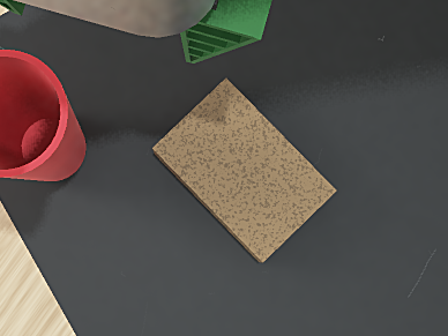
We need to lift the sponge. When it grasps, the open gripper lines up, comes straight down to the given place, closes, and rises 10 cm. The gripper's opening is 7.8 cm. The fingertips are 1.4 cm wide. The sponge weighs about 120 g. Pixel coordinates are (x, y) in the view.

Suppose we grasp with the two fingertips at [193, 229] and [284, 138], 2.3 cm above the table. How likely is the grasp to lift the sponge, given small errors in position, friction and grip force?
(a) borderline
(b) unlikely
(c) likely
a
